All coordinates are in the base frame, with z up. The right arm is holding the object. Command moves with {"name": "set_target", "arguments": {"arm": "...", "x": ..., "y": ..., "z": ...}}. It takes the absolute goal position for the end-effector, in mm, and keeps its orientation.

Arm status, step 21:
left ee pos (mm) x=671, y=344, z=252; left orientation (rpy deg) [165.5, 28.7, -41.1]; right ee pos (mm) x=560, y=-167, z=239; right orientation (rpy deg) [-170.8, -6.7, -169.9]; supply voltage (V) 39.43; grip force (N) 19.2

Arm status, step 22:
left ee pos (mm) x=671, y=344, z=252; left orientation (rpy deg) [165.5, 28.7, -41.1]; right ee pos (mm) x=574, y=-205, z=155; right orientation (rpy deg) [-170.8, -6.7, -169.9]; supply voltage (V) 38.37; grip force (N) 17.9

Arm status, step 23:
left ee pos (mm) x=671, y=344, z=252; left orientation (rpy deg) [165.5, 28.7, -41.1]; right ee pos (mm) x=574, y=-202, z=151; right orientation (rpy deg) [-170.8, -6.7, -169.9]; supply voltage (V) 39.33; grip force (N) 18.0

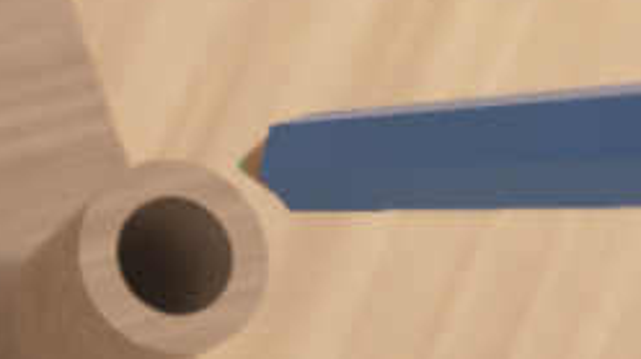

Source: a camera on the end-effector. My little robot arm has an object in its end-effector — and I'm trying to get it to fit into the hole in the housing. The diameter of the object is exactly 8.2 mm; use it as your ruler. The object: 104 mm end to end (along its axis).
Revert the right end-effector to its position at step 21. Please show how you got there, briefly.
Now at x=574, y=-202, z=151
Move by x=-14, y=35, z=88
x: 574 - 14 = 560
y: -202 + 35 = -167
z: 151 + 88 = 239
Answer: {"name": "set_target", "arguments": {"arm": "right", "x": 560, "y": -167, "z": 239}}
